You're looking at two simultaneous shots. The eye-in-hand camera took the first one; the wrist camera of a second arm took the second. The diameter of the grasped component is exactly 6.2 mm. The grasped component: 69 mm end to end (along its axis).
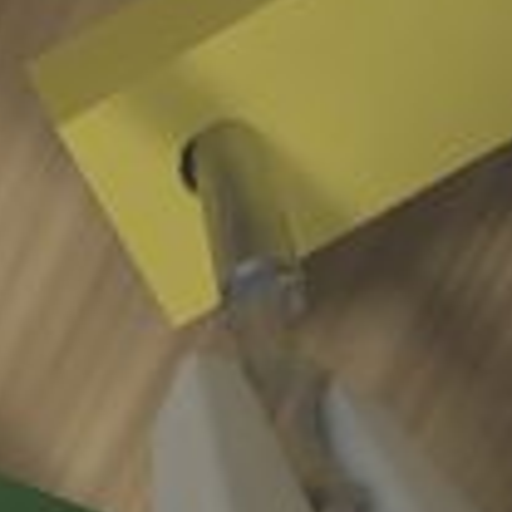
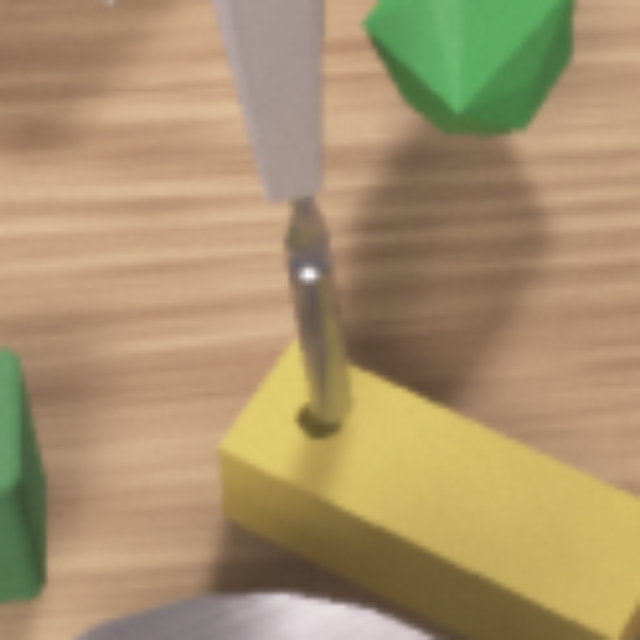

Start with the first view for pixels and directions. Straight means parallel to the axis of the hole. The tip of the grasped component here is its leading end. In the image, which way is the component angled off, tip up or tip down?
Tip up
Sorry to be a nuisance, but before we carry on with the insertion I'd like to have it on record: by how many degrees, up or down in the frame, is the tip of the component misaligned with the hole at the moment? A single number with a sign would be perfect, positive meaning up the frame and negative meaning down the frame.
+2°
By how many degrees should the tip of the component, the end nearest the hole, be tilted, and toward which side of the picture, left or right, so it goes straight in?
8° to the left
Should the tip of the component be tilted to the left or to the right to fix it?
The tip should be tilted to the left.
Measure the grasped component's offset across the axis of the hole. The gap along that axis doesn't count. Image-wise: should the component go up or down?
Down
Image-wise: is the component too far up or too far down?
Too far up
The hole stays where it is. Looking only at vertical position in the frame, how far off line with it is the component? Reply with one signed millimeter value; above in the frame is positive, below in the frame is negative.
+1.8 mm
